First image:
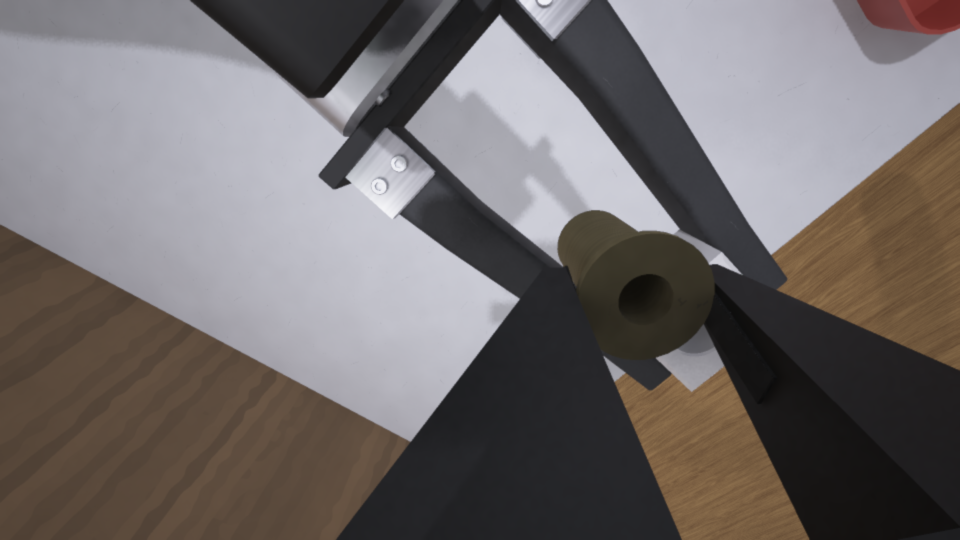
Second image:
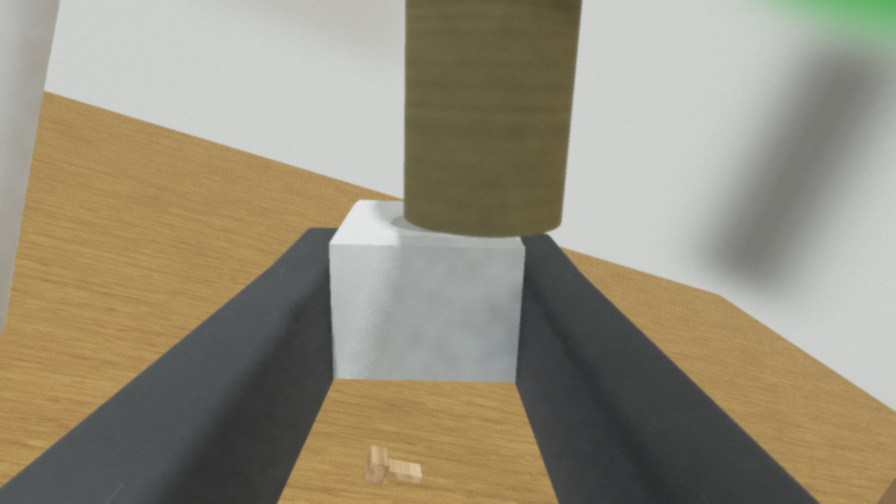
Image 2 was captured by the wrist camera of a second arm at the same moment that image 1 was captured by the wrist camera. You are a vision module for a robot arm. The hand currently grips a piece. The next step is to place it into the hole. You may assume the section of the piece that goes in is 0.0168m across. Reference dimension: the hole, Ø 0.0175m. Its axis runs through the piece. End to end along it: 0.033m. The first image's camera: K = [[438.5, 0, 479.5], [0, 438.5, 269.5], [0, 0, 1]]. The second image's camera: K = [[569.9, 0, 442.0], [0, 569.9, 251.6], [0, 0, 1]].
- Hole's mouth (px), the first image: (700, 327)
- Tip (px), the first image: (592, 245)
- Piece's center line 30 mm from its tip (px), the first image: (639, 293)
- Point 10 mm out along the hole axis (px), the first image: (719, 344)
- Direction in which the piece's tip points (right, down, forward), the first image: [-0.03, -0.33, 0.94]
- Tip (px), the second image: (481, 216)
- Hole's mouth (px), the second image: (436, 219)
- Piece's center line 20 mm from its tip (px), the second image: (492, 14)
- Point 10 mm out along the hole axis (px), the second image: (438, 167)
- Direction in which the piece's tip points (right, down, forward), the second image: [-0.03, 0.95, 0.30]
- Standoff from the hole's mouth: 12 mm
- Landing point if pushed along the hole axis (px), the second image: (476, 319)
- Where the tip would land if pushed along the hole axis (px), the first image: (580, 232)
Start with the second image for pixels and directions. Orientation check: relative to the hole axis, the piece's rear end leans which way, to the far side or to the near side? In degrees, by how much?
0 deg
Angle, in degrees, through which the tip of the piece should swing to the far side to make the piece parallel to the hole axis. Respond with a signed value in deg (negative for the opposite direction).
0
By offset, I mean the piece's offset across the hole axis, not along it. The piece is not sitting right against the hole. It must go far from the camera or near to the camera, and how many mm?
Far from the camera, by 46 mm.
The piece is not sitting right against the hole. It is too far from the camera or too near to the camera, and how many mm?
Too near to the camera, by 46 mm.
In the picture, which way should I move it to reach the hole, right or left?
left
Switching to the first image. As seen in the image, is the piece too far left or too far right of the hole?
Too far left
